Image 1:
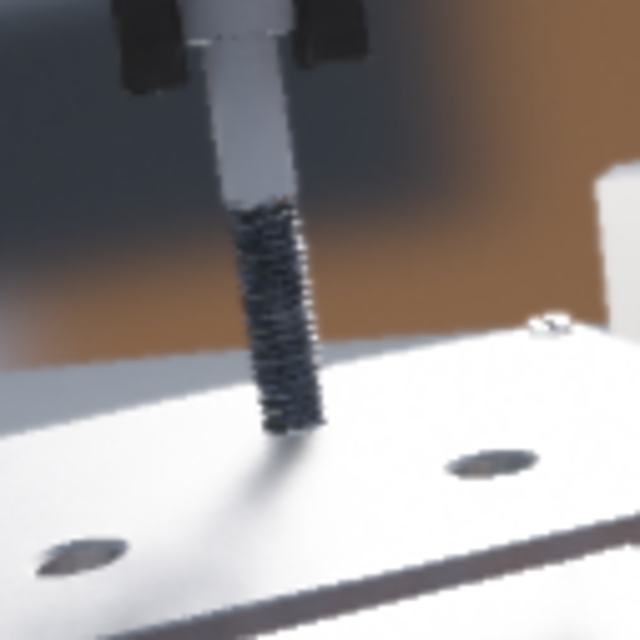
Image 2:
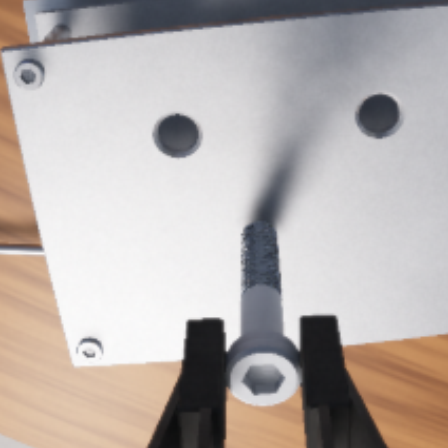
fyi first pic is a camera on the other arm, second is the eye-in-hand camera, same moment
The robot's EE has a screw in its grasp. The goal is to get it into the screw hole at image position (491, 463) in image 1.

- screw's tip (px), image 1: (295, 427)
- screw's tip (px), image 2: (259, 236)
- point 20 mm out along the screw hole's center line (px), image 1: (468, 263)
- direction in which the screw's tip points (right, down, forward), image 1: [0.11, 0.93, 0.36]
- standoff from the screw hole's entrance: 1 mm

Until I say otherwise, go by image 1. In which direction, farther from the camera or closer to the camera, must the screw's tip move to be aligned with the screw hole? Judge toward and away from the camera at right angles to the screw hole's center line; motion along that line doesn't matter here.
closer
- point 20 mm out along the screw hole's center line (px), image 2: (169, 175)

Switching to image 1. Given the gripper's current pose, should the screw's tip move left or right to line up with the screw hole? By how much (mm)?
20 mm right
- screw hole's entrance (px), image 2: (177, 135)
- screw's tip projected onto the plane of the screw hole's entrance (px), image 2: (259, 234)
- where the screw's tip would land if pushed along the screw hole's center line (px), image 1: (297, 437)
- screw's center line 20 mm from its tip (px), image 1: (268, 251)
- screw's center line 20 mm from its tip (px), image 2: (260, 286)

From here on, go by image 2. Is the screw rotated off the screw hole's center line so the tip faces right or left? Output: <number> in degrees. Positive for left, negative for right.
0

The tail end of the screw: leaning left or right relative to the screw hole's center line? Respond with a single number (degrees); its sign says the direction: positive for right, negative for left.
0
